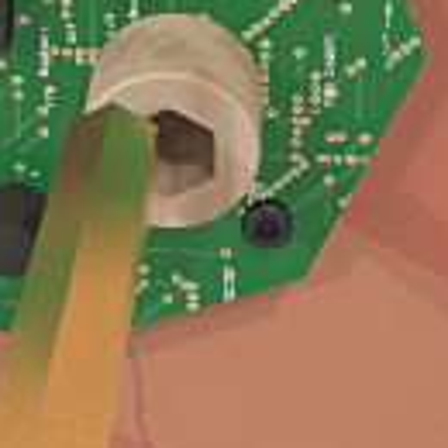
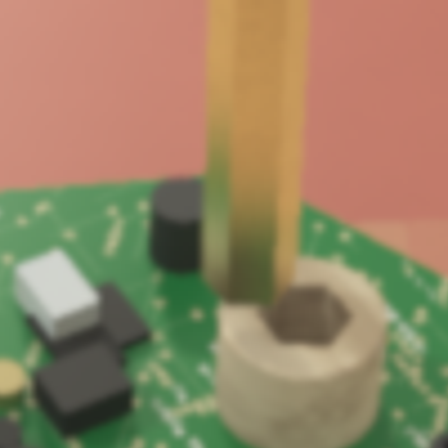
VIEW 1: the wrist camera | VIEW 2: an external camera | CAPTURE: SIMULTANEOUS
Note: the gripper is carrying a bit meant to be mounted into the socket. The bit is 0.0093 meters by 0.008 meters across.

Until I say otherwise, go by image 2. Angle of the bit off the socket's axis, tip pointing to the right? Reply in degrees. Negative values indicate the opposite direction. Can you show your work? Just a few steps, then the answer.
Tip at (249, 281)
30 mm back along its center line: (257, 51)
If it were straight, that would be at (268, 54)
The difference has a component of 11.7 px to the left
At about 10.82 px/mm, that's 11.7 / 10.82 = 1.1 mm
Its rear end leans asin(1.1 / 30) = 2° that way, so its tip points to the right
Answer: 2
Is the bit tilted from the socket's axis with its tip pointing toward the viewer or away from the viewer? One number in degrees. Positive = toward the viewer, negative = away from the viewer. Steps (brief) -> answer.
If it were straight, the bit would be seen about 45° from end-on
It's seen about 45° from end-on
Its rear end leans 45 - 45 = 0°
Answer: 0
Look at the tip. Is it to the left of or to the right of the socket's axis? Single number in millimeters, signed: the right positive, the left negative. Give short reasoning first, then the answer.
Tip at (249, 281), socket at (304, 314)
Gap along the axis ≈ 4.1 mm
Pushed straight in, it lands at (246, 309)
Its miss has a component of 58.0 px to the left
Scale that way ≈ 9.91 px/mm
Offset = 58.0 / 9.91 = 5.9 mm
Answer: -5.9
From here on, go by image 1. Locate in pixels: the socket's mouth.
(168, 153)
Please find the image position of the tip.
(114, 143)
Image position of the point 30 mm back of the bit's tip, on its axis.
(68, 344)
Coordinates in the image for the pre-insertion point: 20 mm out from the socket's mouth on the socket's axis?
(154, 282)
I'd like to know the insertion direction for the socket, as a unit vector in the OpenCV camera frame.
[0.09, -0.38, 0.92]
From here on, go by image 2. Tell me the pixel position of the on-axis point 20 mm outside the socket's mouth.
(320, 170)
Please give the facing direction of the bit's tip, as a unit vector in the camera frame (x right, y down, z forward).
[0.03, 0.69, 0.73]
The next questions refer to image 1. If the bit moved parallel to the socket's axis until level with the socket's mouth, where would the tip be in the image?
(118, 120)
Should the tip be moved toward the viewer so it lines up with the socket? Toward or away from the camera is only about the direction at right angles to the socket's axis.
no
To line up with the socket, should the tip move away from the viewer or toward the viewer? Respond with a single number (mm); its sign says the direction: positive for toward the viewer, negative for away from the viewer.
-2.8
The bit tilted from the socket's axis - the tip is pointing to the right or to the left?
right
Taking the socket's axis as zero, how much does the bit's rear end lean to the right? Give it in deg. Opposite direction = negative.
-2
